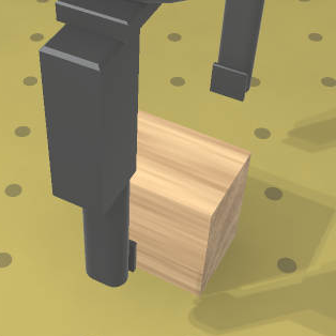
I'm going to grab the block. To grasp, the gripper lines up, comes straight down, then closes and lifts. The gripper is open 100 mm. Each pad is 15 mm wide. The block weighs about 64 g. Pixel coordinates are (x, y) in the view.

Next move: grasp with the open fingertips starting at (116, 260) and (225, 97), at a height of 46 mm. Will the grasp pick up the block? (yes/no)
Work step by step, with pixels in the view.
Way in: clear.
The fingers overlap it by 6 mm from their tips.
Width at the pads: 37 mm
Once gripped, the pads press on it head-on.
Weight: about 64 g
Center of mass: (164, 200), 4 mm horizontally from the middle of where it's gripped
The pads can hold that.
Answer: yes
